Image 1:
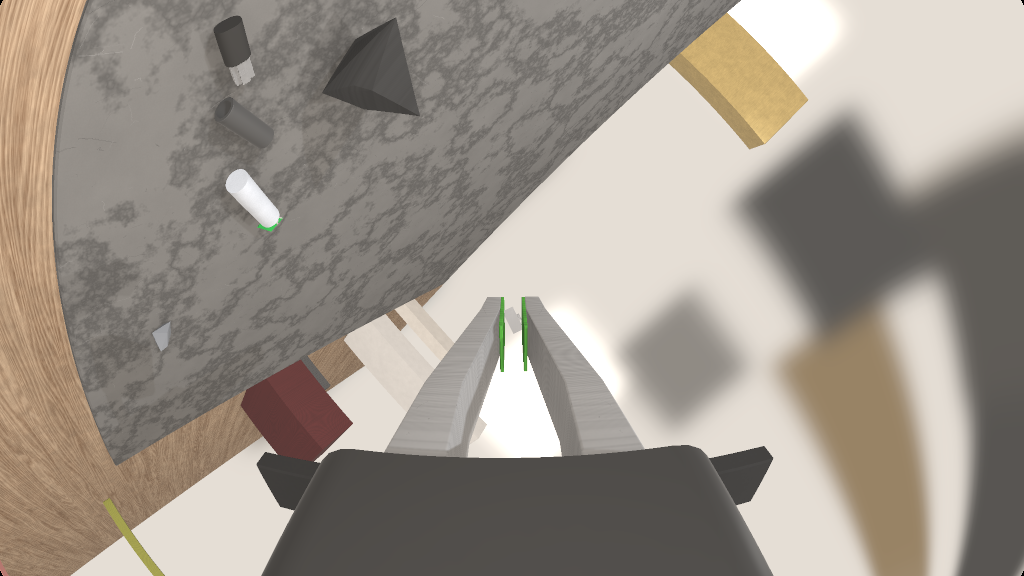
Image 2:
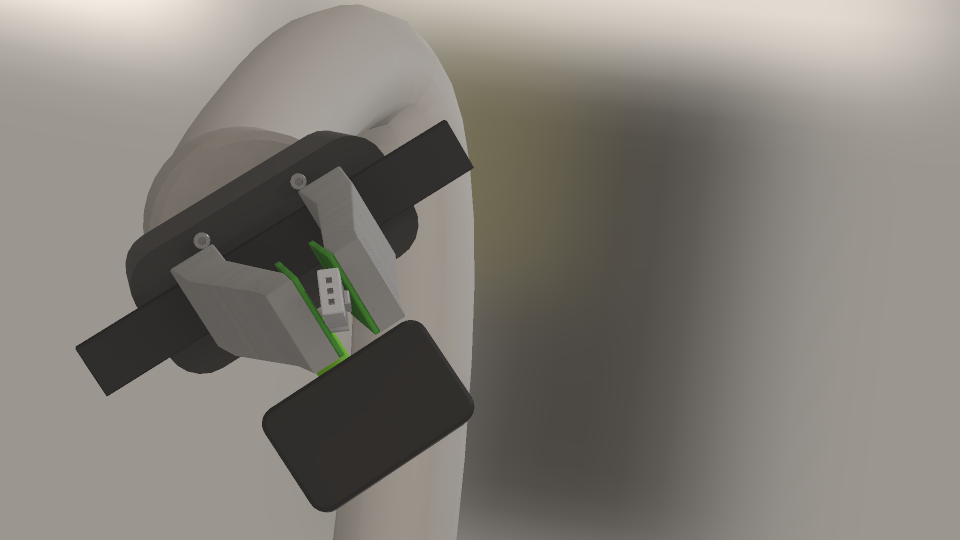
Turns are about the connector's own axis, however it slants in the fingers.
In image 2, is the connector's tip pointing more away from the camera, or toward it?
Toward
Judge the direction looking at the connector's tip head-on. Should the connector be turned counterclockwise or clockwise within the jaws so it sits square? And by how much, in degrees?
Counterclockwise, 25 degrees
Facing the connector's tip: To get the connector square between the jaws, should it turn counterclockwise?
Yes
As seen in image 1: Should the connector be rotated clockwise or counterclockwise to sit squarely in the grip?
Clockwise
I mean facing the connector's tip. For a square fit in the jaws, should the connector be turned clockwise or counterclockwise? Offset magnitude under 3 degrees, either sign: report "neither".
Counterclockwise
